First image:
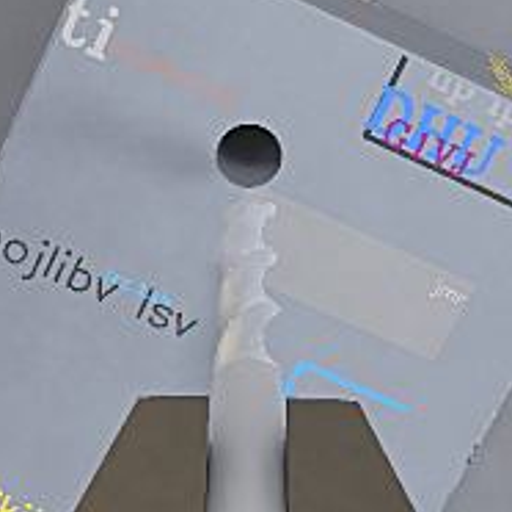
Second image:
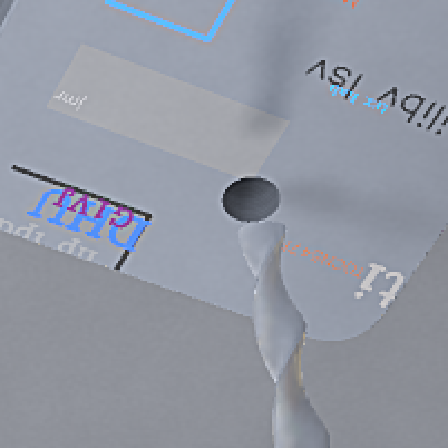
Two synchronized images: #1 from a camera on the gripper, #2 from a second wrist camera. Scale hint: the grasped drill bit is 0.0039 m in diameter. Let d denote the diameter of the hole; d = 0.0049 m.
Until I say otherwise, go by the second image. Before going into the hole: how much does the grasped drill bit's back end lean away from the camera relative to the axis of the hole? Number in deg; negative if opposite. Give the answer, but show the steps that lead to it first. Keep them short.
If it were straight, the grasped drill bit would be seen about 44° from end-on
It's seen about 44° from end-on
Its back end leans 44 - 44 = 0°
=> 0
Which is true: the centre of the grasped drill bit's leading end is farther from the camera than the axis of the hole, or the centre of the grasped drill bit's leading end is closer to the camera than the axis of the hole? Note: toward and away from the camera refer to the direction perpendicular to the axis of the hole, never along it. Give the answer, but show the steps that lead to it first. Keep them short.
The second image: leading end at (261, 229), hole at (251, 199)
The first image: leading end at (249, 212), hole at (249, 156)
Let g be the gap along the axis, d the offset away from the second image's camera, and s the offset to the right in the second image
s ≈ 0.4 mm
In the second image it looks 2.4 mm out along the axis: 0.68 g + 0.73 d = 2.4
In the first image it looks 4.1 mm out along the axis: 0.28 g - 0.94 d + 0.18 s = 4.1
Solving: g = 6.2 mm, d = -2.5 mm
=> Closer
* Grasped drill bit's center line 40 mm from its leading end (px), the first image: (246, 456)
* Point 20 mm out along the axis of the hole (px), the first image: (248, 244)
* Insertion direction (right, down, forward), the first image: [0.00, -0.32, 0.95]
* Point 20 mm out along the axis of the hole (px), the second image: (288, 397)
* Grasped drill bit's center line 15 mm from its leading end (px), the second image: (291, 384)
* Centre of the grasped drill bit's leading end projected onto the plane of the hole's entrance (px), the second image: (251, 177)
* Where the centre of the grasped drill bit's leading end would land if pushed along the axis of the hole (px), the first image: (249, 187)
